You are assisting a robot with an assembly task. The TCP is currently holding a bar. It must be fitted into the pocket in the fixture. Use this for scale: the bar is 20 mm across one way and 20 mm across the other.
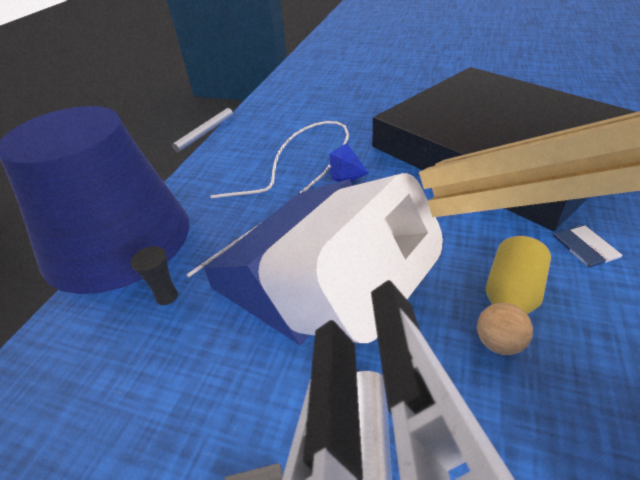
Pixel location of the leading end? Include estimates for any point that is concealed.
[438, 188]

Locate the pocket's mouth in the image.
[407, 226]

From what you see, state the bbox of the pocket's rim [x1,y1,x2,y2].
[384, 193, 428, 260]

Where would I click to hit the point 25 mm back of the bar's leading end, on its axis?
[493, 177]

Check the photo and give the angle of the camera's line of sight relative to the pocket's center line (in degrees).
51.5

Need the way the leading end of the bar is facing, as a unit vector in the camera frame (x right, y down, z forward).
[-0.64, 0.07, 0.77]

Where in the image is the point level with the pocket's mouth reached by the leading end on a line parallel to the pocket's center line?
[418, 191]

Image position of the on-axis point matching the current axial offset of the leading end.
[427, 223]

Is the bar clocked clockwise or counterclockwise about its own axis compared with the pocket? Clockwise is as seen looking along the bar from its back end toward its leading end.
Clockwise

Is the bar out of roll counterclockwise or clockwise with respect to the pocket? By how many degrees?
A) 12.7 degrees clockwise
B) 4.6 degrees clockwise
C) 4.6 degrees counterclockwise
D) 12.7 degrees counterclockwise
A

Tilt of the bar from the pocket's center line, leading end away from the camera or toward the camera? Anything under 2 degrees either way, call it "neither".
neither

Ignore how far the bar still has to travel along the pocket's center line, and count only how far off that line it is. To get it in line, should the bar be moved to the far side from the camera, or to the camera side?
To the camera side, 11.6 mm.

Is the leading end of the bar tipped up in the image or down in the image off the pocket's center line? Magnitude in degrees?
0.4 degrees up

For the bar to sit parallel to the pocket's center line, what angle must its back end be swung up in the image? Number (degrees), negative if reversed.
0.4

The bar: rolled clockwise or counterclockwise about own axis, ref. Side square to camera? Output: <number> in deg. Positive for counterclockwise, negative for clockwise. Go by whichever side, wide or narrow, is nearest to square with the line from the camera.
11.0
